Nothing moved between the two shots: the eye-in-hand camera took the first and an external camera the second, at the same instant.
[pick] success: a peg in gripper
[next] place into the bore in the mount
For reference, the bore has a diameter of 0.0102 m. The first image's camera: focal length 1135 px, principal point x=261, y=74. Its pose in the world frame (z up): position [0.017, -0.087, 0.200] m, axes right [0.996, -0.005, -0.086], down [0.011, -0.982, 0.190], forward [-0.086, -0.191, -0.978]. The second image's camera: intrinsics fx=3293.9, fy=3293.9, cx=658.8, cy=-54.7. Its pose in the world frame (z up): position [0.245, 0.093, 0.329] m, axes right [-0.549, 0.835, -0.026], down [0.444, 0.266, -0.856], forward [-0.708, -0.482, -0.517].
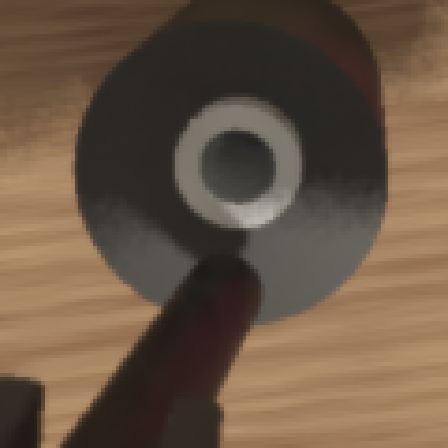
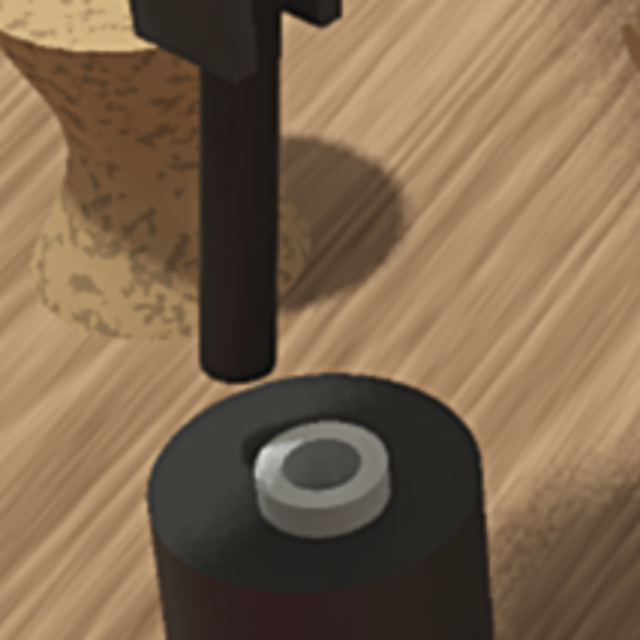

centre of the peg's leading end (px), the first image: x=224, y=291
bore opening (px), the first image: x=237, y=167
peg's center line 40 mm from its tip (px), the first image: x=140, y=428
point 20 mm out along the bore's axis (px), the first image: x=218, y=214
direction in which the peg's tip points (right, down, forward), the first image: [0.16, -0.12, 0.98]
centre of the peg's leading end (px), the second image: x=238, y=361
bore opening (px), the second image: x=321, y=464
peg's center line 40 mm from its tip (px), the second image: x=240, y=97
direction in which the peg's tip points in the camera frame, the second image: [-0.07, 0.86, 0.50]
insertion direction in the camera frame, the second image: [0.03, 0.86, 0.52]
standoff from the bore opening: 10.9 mm
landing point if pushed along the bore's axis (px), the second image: x=245, y=427
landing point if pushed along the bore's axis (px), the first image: x=233, y=260

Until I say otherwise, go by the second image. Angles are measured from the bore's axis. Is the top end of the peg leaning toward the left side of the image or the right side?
Right side

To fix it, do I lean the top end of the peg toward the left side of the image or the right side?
Left side

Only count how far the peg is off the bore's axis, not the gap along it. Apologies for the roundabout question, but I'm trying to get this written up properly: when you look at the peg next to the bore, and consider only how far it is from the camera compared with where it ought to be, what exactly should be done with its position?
Move it closer to the camera

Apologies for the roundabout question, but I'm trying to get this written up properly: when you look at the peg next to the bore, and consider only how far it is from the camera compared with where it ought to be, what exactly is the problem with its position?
It's too far from the camera
